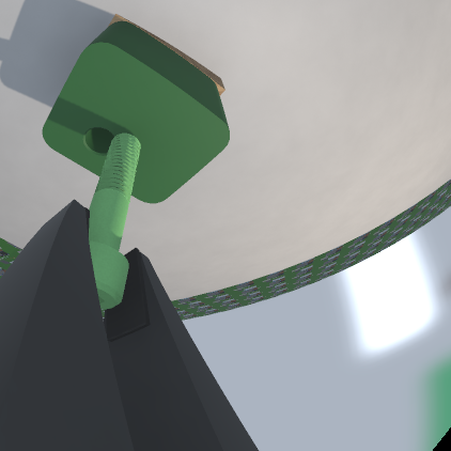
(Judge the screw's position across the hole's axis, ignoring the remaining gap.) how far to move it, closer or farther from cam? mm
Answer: farther, 6 mm
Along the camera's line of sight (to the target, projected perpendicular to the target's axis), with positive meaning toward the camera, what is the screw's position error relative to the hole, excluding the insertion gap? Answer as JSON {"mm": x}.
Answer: {"mm": 6}
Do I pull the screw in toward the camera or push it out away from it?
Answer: Push it out away from the camera, 6 mm.
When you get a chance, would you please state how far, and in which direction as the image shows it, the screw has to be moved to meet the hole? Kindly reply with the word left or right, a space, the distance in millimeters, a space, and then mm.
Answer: left 14 mm
